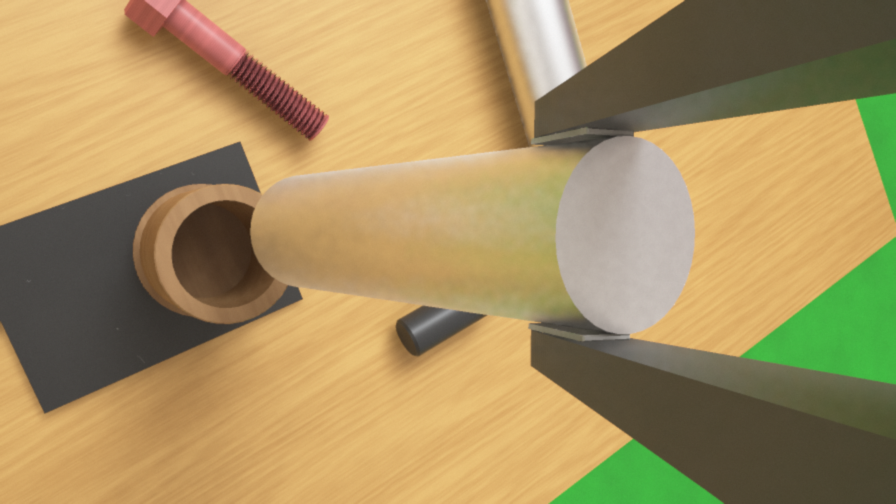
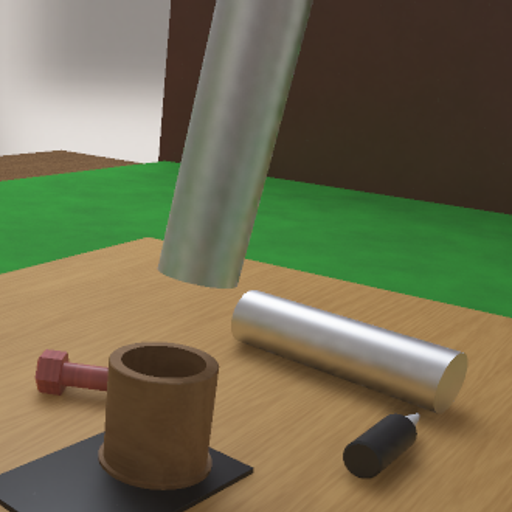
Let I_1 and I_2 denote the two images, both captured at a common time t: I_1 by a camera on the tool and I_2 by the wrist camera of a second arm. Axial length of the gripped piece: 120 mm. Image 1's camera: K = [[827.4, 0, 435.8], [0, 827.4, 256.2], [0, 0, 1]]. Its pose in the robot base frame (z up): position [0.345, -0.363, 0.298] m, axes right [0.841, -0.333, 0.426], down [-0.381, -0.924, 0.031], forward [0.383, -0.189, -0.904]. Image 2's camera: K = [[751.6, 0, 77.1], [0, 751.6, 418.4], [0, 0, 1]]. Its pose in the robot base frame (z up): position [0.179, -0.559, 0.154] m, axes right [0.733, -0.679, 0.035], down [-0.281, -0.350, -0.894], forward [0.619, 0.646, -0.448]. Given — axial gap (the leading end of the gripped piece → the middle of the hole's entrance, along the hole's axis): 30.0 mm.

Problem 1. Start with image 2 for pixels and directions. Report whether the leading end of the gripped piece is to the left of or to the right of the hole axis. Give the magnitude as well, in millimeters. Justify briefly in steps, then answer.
Leading end at [197, 276], hole at [163, 361]
Gap along the axis ≈ 30.0 mm
Pushed straight in, it lands at [189, 350]
Its miss has a component of 24.5 px right
Scale that way ≈ 2.59 px/mm
Offset = 24.5 / 2.59 = 9.5 mm
So: right, 9.5 mm

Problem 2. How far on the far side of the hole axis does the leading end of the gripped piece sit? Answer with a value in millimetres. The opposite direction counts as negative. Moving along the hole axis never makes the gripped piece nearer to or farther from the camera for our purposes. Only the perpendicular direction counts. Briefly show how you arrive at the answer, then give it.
Leading end at [197, 276], hole at [163, 361]
Gap along the axis ≈ 30.0 mm
Pushed straight in, it lands at [189, 350]
Its miss has a component of 12.7 px to the far side
Scale that way ≈ 0.94 px/mm
Offset = 12.7 / 0.94 = 13.5 mm
So: 13.5

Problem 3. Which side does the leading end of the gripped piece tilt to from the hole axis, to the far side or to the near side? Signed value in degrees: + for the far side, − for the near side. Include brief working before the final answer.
If it were straight, the gripped piece would be seen about 75° from end-on
It's seen about 79° from end-on
Its tail end leans 79 - 75 = 4° to the far side, so its leading end points to the near side
So: -4
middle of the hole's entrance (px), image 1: [227, 254]
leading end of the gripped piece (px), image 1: [303, 231]
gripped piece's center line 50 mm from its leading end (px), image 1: [397, 232]
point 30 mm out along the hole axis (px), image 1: [249, 257]
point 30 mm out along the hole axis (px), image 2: [170, 284]
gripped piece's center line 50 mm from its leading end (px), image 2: [231, 138]
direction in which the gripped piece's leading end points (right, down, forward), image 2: [-0.17, 0.90, 0.39]
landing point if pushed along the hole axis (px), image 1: [276, 231]
